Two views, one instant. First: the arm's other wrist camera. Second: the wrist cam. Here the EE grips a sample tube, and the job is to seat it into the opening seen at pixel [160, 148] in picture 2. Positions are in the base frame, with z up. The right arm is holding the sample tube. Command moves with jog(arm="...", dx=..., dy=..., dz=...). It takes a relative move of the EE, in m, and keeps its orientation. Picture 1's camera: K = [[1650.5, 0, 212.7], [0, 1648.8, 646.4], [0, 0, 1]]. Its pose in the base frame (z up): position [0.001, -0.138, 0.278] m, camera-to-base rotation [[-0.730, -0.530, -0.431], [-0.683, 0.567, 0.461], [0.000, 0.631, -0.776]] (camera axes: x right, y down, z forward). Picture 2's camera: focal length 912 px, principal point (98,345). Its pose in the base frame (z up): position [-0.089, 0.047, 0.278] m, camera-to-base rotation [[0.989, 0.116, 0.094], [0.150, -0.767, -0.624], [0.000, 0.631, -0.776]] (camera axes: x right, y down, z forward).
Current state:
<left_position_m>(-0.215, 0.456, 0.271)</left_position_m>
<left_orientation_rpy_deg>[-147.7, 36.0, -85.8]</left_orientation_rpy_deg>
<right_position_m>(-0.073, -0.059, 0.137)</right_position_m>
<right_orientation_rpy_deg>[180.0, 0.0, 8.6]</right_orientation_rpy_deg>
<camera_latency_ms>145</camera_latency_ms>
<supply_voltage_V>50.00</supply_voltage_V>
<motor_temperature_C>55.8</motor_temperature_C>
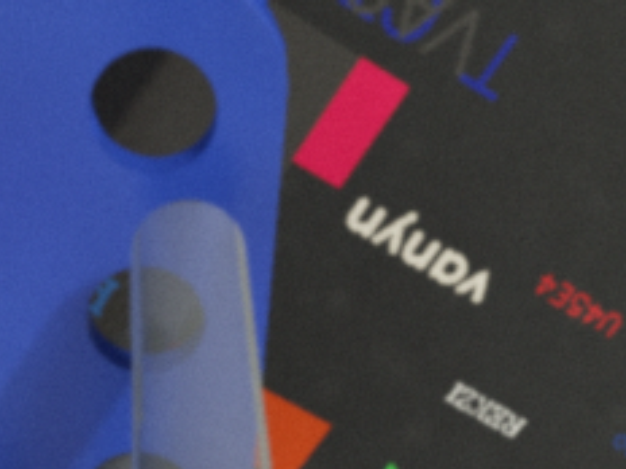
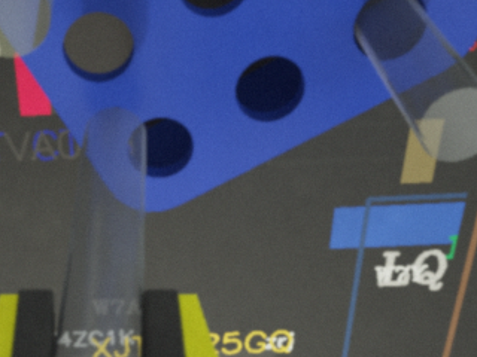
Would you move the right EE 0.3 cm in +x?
jog(arm="right", dx=0.003, dy=0.000, dz=0.000)
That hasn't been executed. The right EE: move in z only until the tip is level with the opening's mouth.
jog(arm="right", dx=0.000, dy=0.000, dz=-0.012)
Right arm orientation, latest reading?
[180.0, 0.0, 8.6]
